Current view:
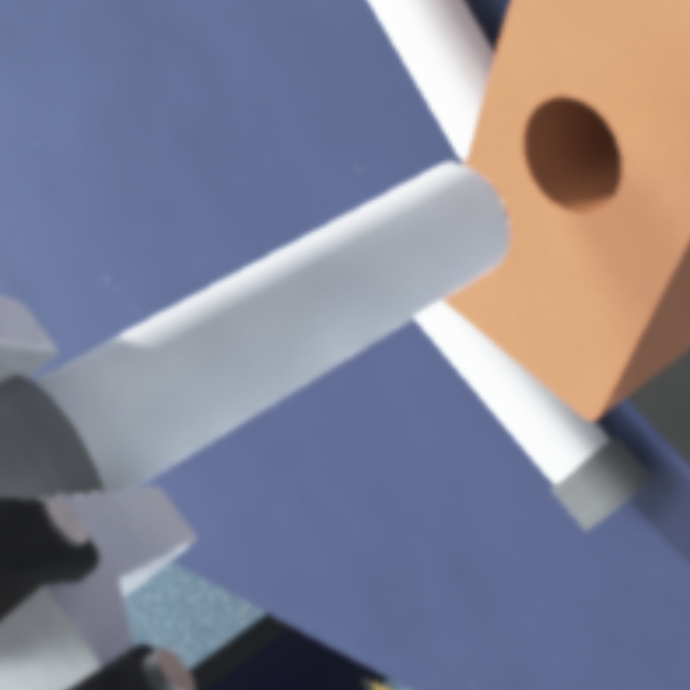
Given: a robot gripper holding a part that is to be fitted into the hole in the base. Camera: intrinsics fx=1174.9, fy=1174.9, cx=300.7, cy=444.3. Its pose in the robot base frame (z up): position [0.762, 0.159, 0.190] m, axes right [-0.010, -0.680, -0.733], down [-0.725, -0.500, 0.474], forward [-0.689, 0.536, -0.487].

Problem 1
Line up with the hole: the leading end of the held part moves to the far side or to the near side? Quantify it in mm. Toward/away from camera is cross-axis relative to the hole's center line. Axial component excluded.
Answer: 0.8 mm to the far side

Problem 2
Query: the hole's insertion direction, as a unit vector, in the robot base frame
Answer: [0.00, 0.00, -1.00]

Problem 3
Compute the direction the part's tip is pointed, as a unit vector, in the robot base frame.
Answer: [0.00, 0.00, -1.00]

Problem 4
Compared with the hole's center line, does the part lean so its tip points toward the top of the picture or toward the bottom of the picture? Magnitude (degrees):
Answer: 0°

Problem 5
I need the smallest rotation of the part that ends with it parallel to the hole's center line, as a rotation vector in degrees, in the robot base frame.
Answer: [0, 0, 0]

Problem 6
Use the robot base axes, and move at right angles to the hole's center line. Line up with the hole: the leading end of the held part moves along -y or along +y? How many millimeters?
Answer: 0.7 mm +y

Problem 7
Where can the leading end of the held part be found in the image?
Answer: [469, 216]

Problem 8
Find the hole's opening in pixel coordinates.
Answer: [571, 156]

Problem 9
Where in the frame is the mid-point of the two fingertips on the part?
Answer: [75, 444]

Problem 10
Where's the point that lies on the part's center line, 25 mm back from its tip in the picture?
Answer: [341, 289]

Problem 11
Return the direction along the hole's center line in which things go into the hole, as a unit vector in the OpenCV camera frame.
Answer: [0.73, -0.47, 0.49]

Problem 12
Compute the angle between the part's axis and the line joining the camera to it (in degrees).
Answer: 48

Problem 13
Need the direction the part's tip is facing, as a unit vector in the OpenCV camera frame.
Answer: [0.73, -0.47, 0.49]

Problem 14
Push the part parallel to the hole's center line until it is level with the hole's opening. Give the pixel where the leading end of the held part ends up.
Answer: [575, 155]

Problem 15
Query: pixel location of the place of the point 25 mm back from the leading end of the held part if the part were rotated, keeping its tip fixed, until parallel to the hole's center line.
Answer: [341, 289]

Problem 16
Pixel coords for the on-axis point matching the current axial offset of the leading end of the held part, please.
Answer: [464, 216]
